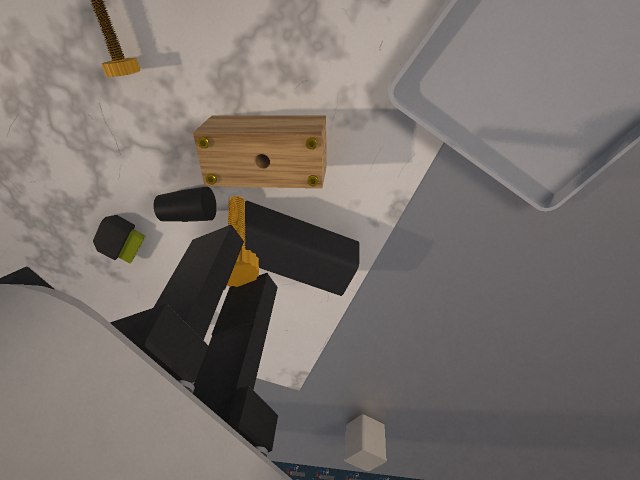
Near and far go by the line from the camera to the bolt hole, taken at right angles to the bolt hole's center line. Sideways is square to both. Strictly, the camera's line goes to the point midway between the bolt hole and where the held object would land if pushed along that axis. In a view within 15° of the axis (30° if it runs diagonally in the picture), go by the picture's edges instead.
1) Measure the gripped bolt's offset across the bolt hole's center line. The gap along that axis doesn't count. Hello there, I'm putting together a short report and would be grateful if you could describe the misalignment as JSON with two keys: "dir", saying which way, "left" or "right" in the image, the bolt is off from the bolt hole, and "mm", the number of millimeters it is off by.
{"dir": "left", "mm": 1.6}

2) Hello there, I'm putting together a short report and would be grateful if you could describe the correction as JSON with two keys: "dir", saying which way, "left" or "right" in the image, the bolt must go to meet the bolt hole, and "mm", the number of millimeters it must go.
{"dir": "right", "mm": 1.6}

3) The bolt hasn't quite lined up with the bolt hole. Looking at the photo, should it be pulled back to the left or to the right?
It should be pulled back to the right.

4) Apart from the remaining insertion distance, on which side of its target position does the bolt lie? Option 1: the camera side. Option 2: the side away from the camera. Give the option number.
2

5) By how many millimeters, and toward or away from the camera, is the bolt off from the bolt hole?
2.5 mm away from the camera.

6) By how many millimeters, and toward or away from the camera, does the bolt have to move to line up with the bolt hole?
2.5 mm toward the camera.

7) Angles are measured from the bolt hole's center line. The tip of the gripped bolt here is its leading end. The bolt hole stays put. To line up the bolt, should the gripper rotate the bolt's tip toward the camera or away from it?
Rotate the tip 7.8° away from the camera.

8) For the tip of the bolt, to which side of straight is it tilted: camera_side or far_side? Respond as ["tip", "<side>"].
["tip", "camera_side"]

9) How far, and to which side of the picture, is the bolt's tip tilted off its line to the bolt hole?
19.2° to the left
